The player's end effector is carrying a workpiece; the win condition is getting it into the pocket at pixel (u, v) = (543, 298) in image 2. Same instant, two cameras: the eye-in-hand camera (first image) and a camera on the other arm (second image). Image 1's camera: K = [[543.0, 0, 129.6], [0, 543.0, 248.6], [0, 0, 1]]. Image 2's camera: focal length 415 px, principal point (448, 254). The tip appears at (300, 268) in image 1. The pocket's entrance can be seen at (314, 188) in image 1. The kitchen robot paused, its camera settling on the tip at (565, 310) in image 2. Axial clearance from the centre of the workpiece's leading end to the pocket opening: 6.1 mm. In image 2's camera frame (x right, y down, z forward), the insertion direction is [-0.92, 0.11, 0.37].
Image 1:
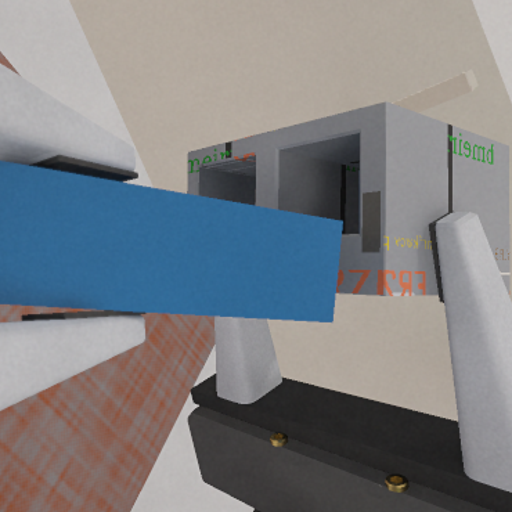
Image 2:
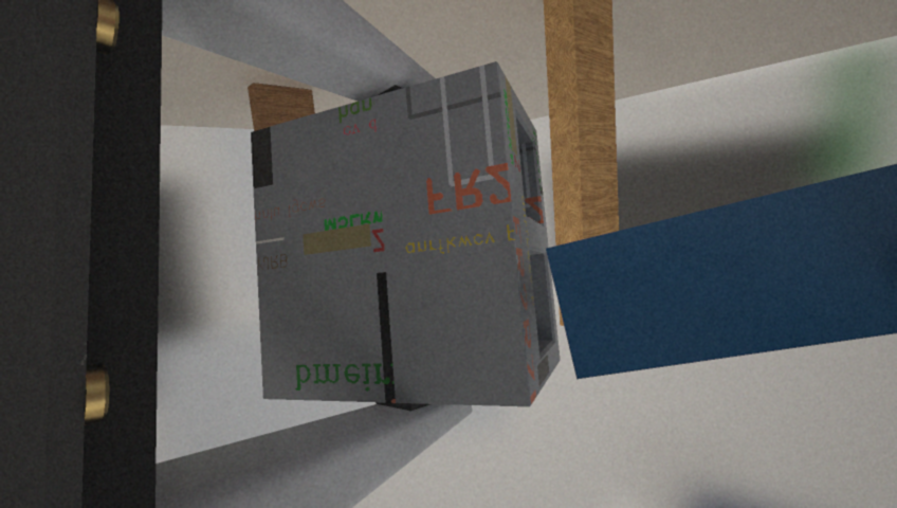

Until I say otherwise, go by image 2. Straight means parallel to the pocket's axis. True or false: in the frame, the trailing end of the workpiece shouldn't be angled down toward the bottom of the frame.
False
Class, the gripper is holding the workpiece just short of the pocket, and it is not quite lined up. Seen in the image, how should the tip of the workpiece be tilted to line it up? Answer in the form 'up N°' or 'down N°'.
up 8°
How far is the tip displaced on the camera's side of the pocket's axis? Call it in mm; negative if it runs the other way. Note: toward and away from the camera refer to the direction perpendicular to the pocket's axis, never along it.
+16.9
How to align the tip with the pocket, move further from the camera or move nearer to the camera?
further
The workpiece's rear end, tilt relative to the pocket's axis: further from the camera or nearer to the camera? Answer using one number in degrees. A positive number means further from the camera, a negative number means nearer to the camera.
+3
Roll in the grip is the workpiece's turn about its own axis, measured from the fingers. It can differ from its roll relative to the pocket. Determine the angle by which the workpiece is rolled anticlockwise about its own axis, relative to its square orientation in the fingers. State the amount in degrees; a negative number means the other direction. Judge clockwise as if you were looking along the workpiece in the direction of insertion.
-9
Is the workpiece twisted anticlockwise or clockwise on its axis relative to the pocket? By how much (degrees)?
4 deg clockwise
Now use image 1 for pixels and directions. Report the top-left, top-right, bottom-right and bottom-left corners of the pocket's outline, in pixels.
(277, 149), (357, 132), (357, 233), (276, 237)
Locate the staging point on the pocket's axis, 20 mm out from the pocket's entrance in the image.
(248, 177)
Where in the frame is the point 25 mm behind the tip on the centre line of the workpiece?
(197, 256)
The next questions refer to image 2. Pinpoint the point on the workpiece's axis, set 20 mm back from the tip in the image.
(698, 285)
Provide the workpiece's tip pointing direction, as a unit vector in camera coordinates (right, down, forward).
[-0.93, 0.24, 0.30]
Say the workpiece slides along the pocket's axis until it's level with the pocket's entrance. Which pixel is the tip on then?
(528, 313)
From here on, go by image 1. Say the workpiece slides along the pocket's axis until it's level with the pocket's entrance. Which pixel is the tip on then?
(319, 269)
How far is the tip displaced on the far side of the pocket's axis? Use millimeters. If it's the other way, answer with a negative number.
-3.8
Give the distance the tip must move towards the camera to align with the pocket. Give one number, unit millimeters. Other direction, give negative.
-3.8
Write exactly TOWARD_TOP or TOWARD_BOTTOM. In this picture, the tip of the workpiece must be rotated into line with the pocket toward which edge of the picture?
TOWARD_TOP
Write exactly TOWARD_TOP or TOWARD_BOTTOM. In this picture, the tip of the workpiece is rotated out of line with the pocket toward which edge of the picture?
TOWARD_BOTTOM
